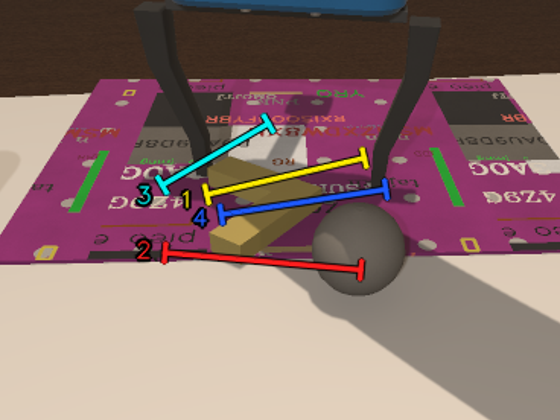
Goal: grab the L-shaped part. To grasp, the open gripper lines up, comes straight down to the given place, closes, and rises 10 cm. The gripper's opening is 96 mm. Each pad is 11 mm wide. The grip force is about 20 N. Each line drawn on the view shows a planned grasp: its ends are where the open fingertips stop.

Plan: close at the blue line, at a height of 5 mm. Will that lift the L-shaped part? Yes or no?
Yes
